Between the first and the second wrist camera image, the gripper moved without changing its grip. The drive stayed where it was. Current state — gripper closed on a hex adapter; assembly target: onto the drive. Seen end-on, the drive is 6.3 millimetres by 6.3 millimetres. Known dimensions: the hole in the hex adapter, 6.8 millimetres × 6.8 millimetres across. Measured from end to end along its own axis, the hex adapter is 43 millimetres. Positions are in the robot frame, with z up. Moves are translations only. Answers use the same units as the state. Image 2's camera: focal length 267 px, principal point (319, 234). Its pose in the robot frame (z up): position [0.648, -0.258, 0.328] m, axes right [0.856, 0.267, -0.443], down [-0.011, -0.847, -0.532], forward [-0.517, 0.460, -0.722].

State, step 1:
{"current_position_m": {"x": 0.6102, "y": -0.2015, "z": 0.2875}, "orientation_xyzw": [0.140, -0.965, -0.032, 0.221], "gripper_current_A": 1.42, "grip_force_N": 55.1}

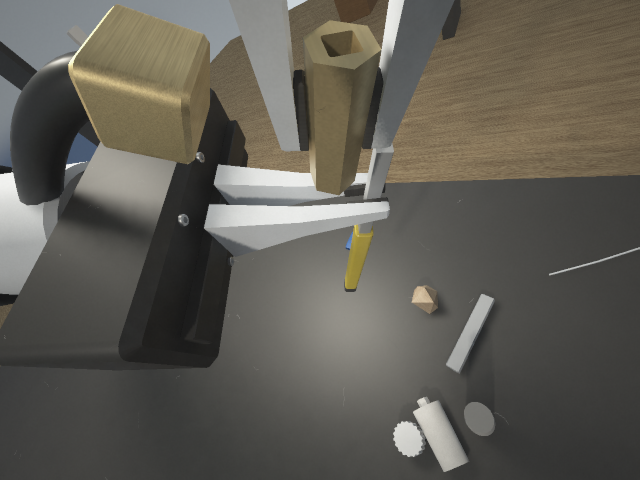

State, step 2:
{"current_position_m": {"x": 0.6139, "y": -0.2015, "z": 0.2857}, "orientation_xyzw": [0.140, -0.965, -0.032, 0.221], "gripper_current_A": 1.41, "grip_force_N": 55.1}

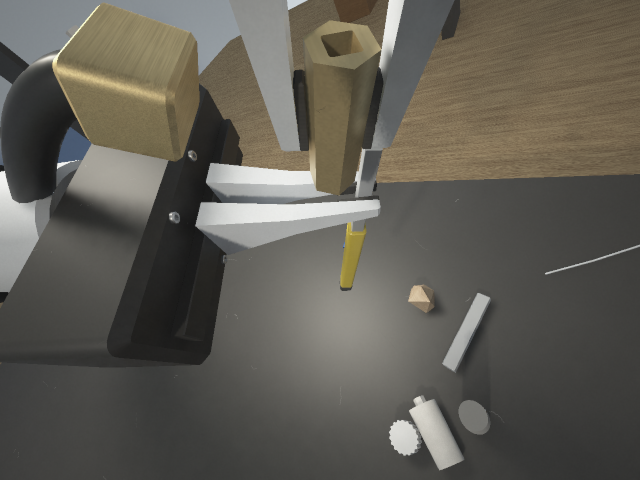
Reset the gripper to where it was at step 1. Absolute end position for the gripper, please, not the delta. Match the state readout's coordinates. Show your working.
Now at {"x": 0.6139, "y": -0.2015, "z": 0.2857}
Move by {"x": -0.0037, "y": 0.0000, "z": 0.0018}
x: 0.6139 - 0.0037 = 0.6102
y: -0.2015 + 0.0000 = -0.2015
z: 0.2857 + 0.0018 = 0.2875
Final answer: {"x": 0.6102, "y": -0.2015, "z": 0.2875}
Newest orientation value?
[0.140, -0.965, -0.032, 0.221]
